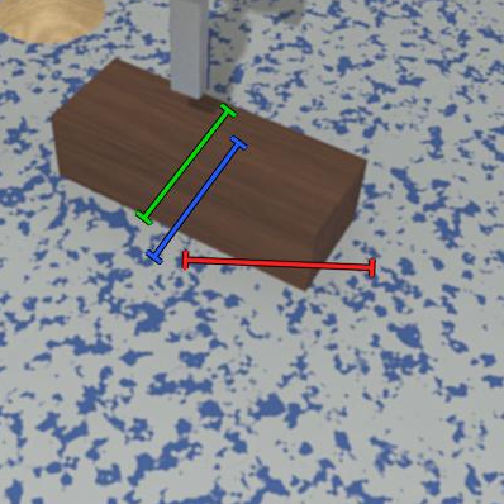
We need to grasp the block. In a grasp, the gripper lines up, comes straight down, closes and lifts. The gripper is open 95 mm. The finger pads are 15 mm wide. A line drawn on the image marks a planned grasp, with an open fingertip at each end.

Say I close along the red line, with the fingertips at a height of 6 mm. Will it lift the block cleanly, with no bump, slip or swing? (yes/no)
no
